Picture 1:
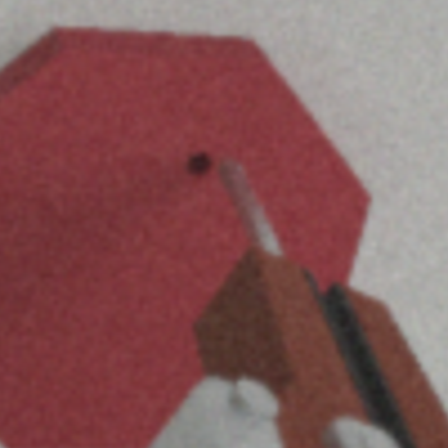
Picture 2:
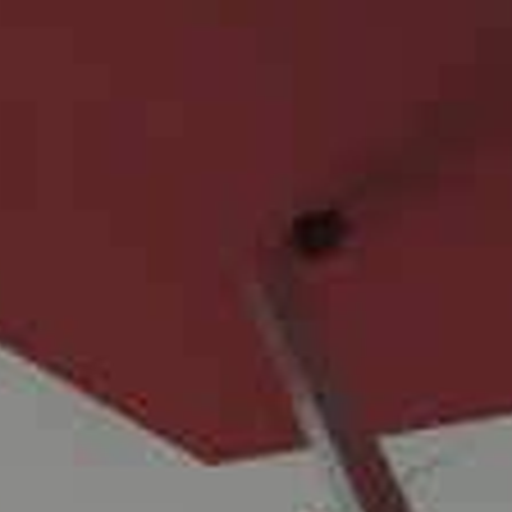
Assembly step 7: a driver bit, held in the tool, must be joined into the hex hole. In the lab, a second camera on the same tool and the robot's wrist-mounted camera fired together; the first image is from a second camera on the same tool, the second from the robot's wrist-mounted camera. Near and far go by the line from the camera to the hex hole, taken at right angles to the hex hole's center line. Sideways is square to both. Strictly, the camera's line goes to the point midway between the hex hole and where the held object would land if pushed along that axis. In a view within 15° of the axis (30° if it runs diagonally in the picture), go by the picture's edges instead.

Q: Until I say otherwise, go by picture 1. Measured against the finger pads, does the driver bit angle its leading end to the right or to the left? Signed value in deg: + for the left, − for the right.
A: -2
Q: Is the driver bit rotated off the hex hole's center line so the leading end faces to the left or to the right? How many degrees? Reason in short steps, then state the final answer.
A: Leading end at x=228, y=167
20 mm back along its center line: x=262, y=239
If it were straight, that would be at x=267, y=241
The difference has a component of 3.2 px to the left
At about 7.56 px/mm, that's 3.2 / 7.56 = 0.4 mm
Its tail end leans asin(0.4 / 20) = 1° that way, so its leading end points to the right
=> right, 1°
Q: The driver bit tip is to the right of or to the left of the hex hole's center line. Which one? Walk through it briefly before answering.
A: Leading end at x=228, y=167, hex hole at x=198, y=164
Gap along the axis ≈ 2.6 mm
Pushed straight in, it lands at x=223, y=158
Its miss has a component of 24.8 px to the right
Scale that way ≈ 6.83 px/mm
Offset = 24.8 / 6.83 = 3.6 mm
=> right
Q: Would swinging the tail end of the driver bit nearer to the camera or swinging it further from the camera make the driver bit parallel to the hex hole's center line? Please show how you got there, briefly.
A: Leading end at x=228, y=167
20 mm back along its center line: x=262, y=239
If it were straight, that would be at x=267, y=241
The difference has a component of 4.3 px nearer to the camera
At about 6.18 px/mm, that's 4.3 / 6.18 = 0.7 mm
Its tail end leans asin(0.7 / 20) = 2° that way, so its leading end points further from the camera
=> further
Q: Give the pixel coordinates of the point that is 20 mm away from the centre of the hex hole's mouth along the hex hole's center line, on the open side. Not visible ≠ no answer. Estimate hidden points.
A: x=234, y=237
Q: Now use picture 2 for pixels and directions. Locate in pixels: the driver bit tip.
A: x=271, y=283
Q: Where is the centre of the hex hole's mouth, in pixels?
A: x=319, y=235
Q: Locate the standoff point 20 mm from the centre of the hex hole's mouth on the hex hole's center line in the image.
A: x=396, y=416
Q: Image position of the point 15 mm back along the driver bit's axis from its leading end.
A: x=334, y=421
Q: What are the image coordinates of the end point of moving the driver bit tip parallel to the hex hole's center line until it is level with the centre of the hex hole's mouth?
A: x=263, y=261
